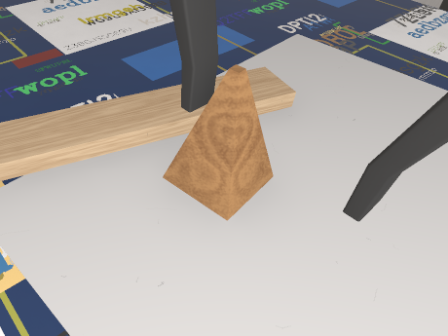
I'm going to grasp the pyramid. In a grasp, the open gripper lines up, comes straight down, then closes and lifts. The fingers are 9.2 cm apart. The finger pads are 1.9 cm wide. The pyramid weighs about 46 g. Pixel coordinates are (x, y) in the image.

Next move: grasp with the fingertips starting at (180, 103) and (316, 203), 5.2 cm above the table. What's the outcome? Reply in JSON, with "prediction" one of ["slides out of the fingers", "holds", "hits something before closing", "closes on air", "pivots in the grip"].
{"prediction": "slides out of the fingers"}
